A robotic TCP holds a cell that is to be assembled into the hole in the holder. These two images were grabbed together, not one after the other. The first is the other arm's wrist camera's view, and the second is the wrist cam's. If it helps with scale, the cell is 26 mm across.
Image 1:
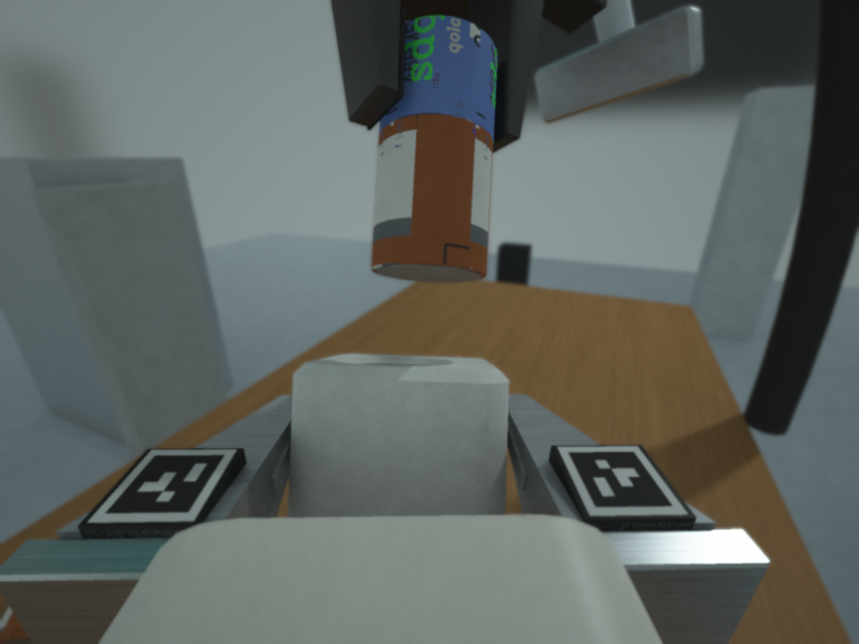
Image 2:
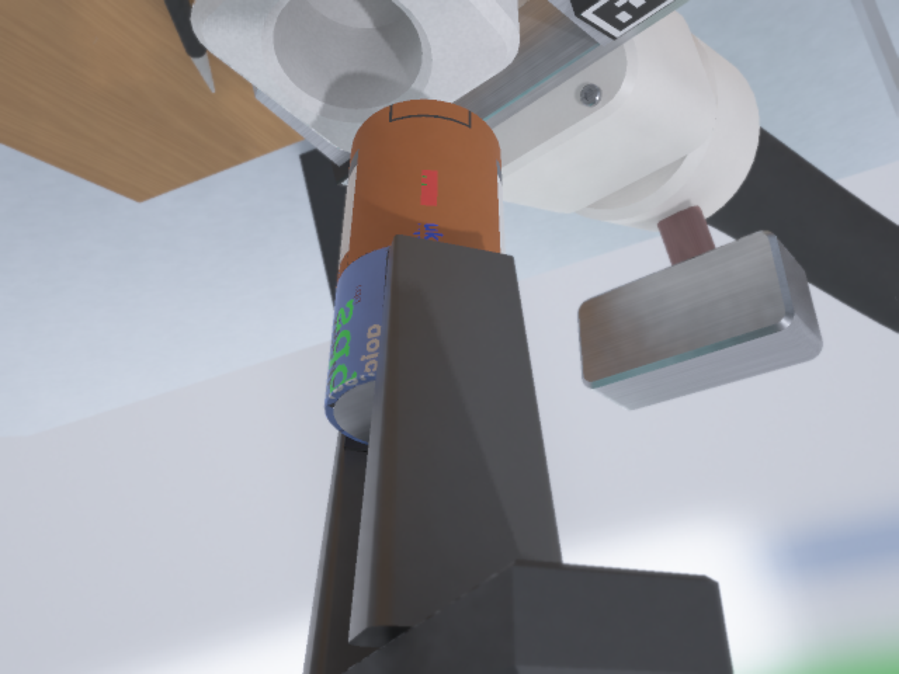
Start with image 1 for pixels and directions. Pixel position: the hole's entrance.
(394, 360)
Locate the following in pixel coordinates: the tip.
(428, 275)
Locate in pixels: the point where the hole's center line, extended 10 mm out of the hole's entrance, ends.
(395, 321)
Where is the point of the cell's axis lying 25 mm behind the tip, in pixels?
(434, 166)
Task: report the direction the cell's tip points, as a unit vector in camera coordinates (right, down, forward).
[-0.05, 1.00, -0.04]
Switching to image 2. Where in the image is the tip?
(426, 157)
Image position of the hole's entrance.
(347, 58)
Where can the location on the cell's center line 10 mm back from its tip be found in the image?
(425, 200)
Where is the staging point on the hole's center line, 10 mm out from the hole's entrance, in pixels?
(343, 96)
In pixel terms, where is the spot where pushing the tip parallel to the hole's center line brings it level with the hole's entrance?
(429, 78)
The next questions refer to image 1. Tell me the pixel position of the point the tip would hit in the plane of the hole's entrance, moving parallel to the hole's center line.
(425, 365)
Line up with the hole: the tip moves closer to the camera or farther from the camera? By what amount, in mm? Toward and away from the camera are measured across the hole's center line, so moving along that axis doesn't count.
13.5 mm farther
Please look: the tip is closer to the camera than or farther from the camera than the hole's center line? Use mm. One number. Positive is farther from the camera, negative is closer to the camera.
-13.5
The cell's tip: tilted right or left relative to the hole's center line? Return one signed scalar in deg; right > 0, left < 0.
-1
